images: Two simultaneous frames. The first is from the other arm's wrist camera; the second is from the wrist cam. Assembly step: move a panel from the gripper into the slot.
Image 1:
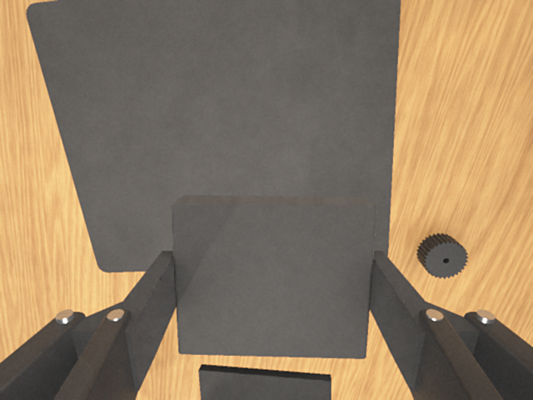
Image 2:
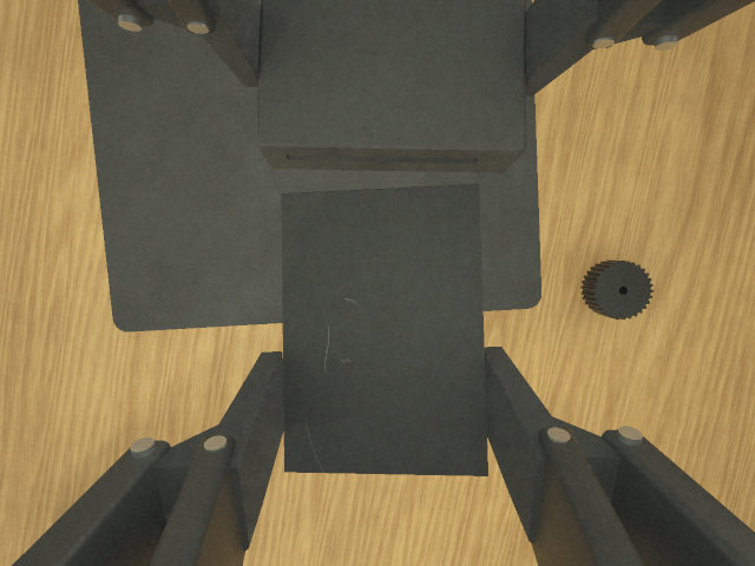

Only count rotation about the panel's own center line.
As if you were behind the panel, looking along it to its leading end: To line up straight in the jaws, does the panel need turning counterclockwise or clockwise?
clockwise
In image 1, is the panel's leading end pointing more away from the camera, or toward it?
toward
